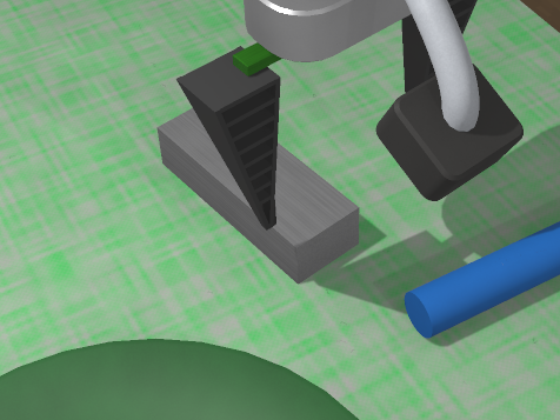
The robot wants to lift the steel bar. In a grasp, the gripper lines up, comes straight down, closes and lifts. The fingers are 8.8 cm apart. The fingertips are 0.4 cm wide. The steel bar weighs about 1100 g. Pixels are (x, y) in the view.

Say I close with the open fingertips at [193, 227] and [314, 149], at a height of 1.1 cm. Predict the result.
It's held firmly, and lifts cleanly.
